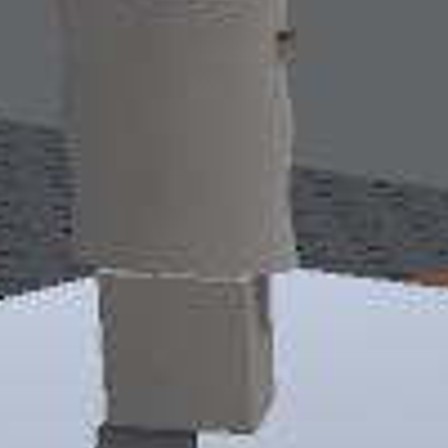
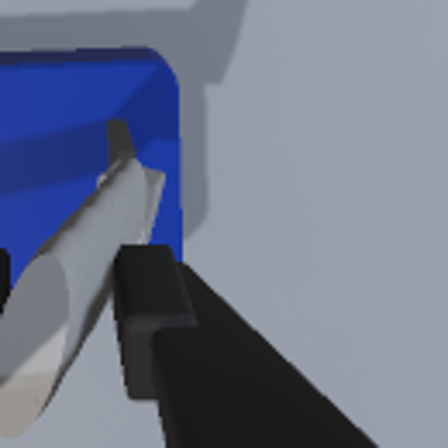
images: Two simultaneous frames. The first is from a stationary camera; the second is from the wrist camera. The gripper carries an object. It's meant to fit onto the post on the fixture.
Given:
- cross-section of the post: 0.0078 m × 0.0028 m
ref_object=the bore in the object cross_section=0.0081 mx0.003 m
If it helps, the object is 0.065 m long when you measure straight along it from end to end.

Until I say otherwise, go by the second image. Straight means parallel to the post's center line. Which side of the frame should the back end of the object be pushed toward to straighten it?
Right
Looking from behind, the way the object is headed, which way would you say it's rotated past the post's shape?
Clockwise.
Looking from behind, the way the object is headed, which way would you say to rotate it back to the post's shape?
Counterclockwise.
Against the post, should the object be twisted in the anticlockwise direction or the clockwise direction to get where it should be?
anticlockwise
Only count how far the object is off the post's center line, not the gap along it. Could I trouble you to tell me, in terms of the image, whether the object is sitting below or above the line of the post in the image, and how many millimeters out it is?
Below, 3.4 mm
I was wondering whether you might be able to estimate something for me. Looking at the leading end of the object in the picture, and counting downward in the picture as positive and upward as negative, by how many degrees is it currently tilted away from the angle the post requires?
+4°
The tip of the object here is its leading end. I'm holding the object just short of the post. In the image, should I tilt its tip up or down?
Up
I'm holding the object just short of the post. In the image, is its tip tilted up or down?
Down
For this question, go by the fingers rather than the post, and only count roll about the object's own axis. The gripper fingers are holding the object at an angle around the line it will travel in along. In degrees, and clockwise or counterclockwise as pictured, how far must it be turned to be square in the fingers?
16 degrees, counterclockwise
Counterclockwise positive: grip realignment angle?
+16°
